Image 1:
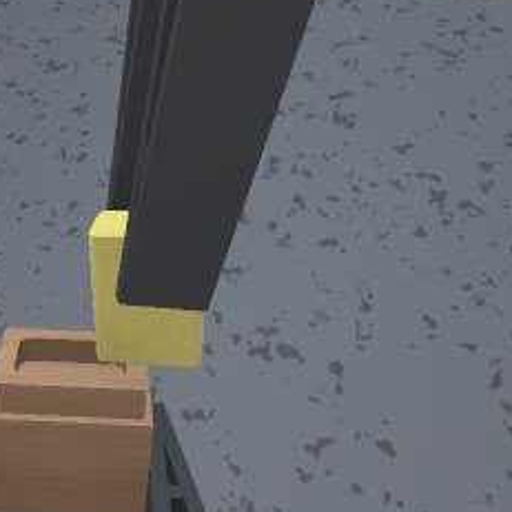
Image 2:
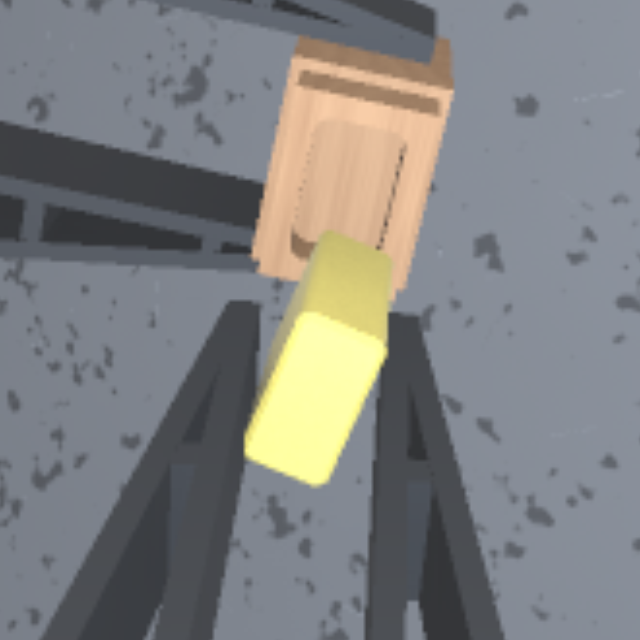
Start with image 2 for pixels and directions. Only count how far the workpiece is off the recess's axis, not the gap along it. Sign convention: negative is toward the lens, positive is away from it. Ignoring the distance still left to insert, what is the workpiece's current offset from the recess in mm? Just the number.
14
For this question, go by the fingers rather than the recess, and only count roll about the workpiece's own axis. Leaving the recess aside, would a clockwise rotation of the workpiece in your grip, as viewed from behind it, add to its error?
Yes
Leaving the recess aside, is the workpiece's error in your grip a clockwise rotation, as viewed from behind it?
Yes
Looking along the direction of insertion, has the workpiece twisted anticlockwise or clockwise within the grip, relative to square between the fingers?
clockwise
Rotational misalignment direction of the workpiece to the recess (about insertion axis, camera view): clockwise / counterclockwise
clockwise
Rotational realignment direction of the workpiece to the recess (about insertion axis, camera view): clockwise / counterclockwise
counterclockwise
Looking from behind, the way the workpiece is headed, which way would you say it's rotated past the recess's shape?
Clockwise.
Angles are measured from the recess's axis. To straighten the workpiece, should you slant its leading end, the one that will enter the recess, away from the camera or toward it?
toward
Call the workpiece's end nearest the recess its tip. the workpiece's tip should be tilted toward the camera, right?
yes
